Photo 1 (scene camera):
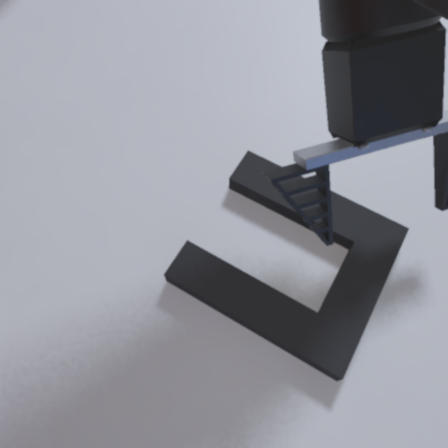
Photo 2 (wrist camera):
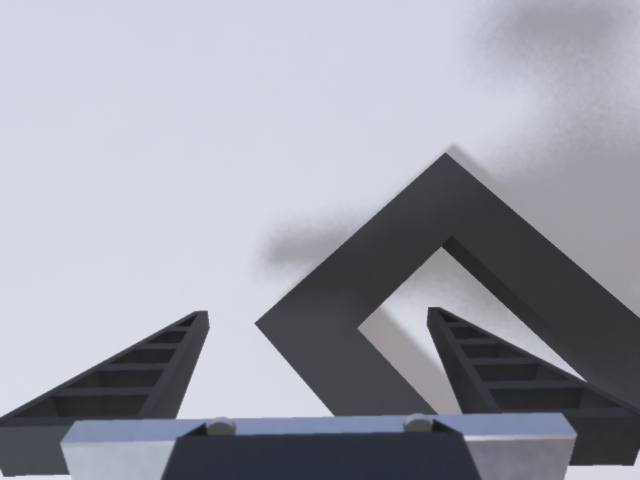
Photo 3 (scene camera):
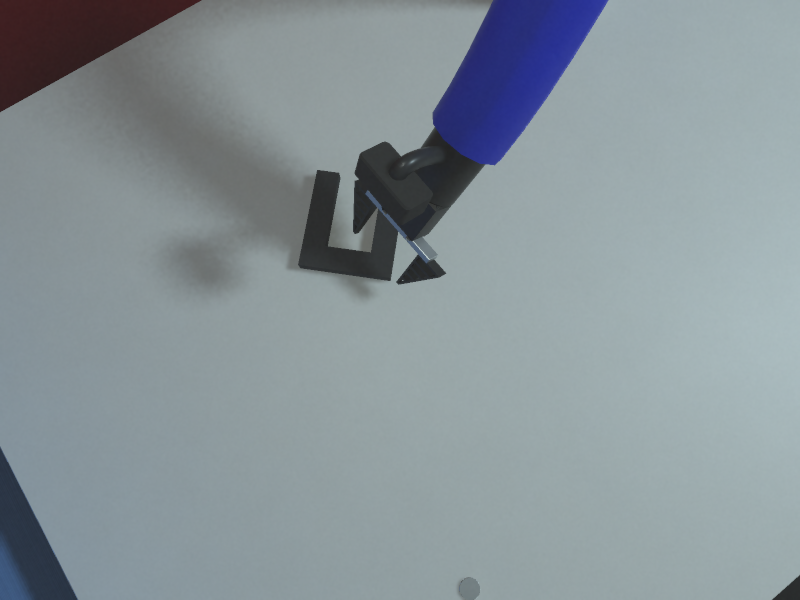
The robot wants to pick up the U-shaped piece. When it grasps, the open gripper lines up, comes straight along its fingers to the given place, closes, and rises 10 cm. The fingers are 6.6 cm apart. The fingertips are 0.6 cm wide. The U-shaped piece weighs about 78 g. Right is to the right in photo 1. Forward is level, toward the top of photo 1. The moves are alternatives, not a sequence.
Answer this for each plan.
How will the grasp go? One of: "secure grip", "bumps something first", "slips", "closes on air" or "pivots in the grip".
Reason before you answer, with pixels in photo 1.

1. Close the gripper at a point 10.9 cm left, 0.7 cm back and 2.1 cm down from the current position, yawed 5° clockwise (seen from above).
Open fingertips: (136, 262) and (245, 240)
Their height above the table: 0.9 cm
Way in: clear.
The fingers overlap it by 0.7 cm from their tips.
They meet a corner or a slope.
That's too steep for friction to hold.
Answer: slips

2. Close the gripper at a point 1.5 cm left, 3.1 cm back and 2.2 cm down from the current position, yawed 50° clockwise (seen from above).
Open fingertips: (303, 261) and (408, 321)
Their height above the table: 0.8 cm
Way in: clear.
The fingers overlap it by 0.9 cm from their tips.
Width at the pads: 2.4 cm
Once gripped, the pads press on it head-on.
Weight: about 78 g
Center of mass: (299, 261)
The pads can hold that.
Answer: secure grip

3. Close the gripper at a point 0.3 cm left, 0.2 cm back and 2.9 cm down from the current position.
Open fingertips: (315, 263) and (412, 233)
Their height above the table: 0.1 cm
Way in: a finger hits the table at (309, 261).
Answer: bumps something first

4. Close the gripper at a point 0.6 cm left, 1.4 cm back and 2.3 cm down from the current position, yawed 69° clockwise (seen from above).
Open fingertips: (325, 223) and (407, 307)
Their height above the table: 0.7 cm
Way in: a finger hits the U-shaped piece at (336, 208).
Answer: bumps something first

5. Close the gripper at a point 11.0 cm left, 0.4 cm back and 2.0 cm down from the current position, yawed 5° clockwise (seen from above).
Open fingertips: (134, 257) and (244, 234)
Their height above the table: 1.0 cm
Way in: clear.
The fingers overlap it by 0.4 cm from their tips.
They meet a corner or a slope.
That's too steep for friction to hold.
Answer: slips
